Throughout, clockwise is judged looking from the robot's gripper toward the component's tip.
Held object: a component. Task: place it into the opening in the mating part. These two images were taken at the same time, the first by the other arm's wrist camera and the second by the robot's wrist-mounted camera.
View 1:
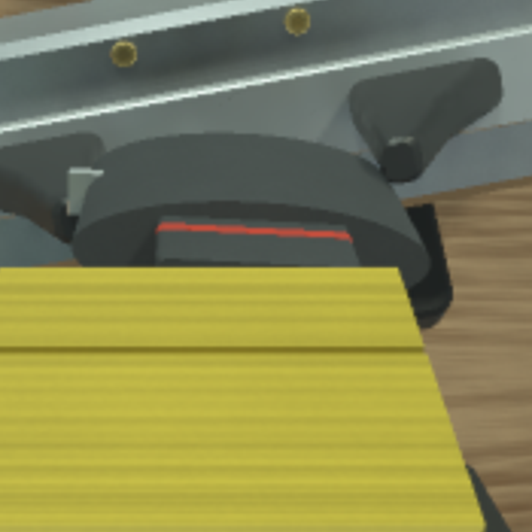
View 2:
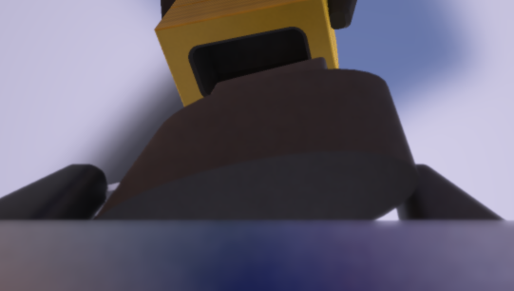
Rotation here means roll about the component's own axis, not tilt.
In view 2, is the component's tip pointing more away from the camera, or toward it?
away

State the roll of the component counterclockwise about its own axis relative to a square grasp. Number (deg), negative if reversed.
14

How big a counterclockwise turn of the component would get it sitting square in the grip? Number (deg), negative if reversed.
-14
